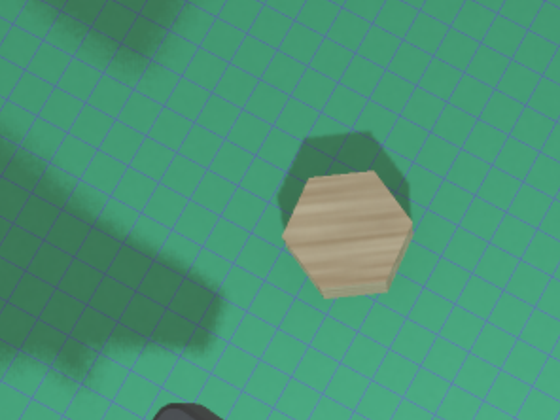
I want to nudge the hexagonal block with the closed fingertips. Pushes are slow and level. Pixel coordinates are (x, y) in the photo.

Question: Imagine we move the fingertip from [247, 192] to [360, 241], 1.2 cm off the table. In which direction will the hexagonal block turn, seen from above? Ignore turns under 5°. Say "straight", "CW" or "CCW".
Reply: straight
